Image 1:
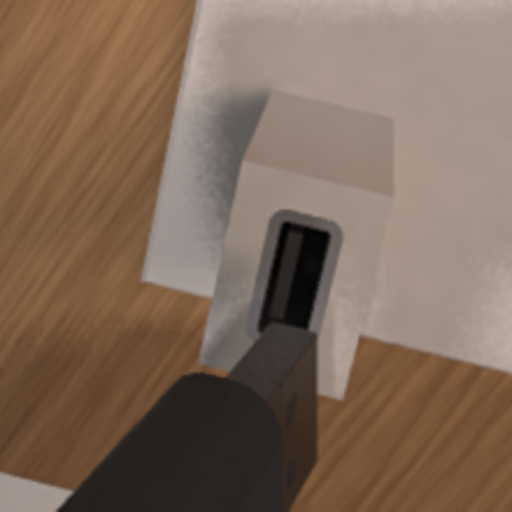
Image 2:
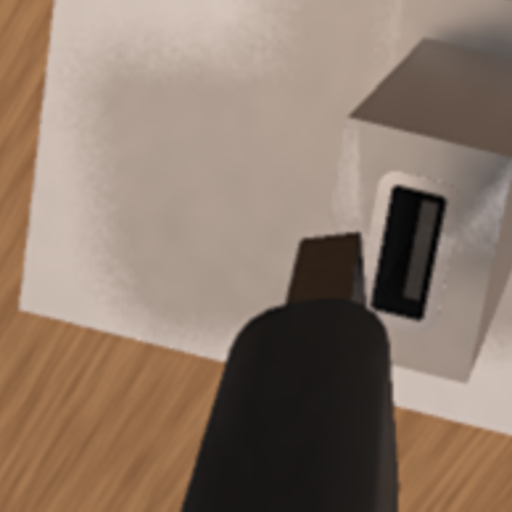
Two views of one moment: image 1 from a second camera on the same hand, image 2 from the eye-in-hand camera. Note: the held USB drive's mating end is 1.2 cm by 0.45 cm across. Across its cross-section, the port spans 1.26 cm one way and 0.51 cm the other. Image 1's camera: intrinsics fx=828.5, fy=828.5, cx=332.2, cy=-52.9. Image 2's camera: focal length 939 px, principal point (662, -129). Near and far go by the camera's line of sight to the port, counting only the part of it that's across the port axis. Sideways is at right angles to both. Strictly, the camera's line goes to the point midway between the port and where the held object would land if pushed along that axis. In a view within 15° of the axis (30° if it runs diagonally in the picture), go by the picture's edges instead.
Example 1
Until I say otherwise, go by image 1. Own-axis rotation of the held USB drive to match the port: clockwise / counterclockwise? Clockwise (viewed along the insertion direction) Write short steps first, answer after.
Across its tip, its midline runs from (271, 384) to (318, 397)
Matched to the port, that would run from (271, 379) to (318, 402)
So it's rolled about 13° counterclockwise
Final answer: clockwise
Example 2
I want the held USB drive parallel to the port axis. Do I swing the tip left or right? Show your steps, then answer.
Tip at (294, 391)
10 mm back along its center line: (239, 471)
If it were straight, that would be at (279, 483)
The difference has a component of 40.7 px left
At about 13.45 px/mm, that's 40.7 / 13.45 = 3.0 mm
Its rear end leans asin(3.0 / 10) = 17° that way, so its tip points right
Final answer: left
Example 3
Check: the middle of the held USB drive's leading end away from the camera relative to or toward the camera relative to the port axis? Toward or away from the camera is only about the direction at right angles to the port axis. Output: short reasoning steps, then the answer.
Image 1: tip at (294, 391), port at (293, 282)
Image 2: tip at (336, 303), port at (408, 253)
Let g be the gap along the axis, d the offset away from image 1's camera, and s the offset to the right in image 1
s ≈ 1.9 mm
In image 1 it looks 8.4 mm out along the axis: 0.53 g + 0.85 d - 0.02 s = 8.4
In image 2 it looks 5.5 mm out along the axis: 0.59 g - 0.76 d + 0.29 s = 5.5
Solving: g = 11.7 mm, d = 2.6 mm
Final answer: away
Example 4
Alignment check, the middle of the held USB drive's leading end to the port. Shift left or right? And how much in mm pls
left, 1.9 mm
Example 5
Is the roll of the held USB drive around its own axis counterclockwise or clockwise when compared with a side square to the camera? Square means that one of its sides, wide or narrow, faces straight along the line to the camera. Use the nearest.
counterclockwise
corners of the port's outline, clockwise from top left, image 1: (281, 219), (332, 231), (305, 344), (255, 332)
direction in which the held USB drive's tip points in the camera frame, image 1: [0.37, -0.11, 0.92]
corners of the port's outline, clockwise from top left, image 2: (392, 182), (448, 196), (423, 322), (368, 308)
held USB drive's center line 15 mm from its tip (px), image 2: (311, 458)
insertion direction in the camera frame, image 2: [0.07, -0.16, 0.98]
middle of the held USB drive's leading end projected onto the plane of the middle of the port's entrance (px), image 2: (390, 222)
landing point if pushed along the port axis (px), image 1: (308, 310)
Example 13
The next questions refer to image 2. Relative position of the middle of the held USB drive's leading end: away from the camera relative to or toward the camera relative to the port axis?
toward
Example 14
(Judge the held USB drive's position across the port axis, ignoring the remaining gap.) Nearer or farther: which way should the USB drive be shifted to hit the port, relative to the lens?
Farther
